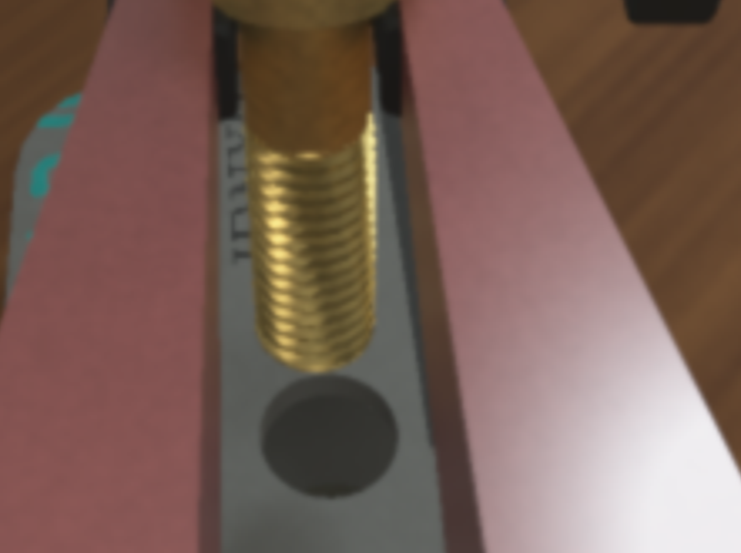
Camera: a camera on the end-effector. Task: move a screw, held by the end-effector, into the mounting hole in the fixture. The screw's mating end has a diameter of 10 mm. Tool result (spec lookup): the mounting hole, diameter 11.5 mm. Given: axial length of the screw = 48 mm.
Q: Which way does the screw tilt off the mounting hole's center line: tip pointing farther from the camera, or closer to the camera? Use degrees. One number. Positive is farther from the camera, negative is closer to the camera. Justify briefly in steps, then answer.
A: Tip at (315, 325)
30 mm back along its center line: (305, 41)
If it were straight, that would be at (298, 55)
The difference has a component of 13.8 px farther from the camera
At about 9.75 px/mm, that's 13.8 / 9.75 = 1.4 mm
Its upper end leans asin(1.4 / 30) = 3° that way, so its tip points closer to the camera
Answer: -3
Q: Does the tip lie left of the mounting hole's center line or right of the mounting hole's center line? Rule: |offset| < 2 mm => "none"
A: none
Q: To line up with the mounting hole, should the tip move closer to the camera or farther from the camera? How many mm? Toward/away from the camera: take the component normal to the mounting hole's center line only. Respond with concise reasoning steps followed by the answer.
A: Tip at (315, 325), mounting hole at (328, 434)
Gap along the axis ≈ 9.2 mm
Pushed straight in, it lands at (319, 397)
Its miss has a component of 36.9 px farther from the camera
Scale that way ≈ 10.69 px/mm
Offset = 36.9 / 10.69 = 3.5 mm
Answer: Closer, 3.5 mm
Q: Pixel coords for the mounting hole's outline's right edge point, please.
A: (398, 431)
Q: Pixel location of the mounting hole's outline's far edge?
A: (324, 374)
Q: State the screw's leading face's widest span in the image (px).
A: 118 px
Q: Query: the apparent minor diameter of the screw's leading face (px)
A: 95 px
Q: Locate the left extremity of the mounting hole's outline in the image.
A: (259, 436)
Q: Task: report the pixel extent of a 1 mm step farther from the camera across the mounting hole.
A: 10.9
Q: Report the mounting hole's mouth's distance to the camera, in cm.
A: 16.6 cm
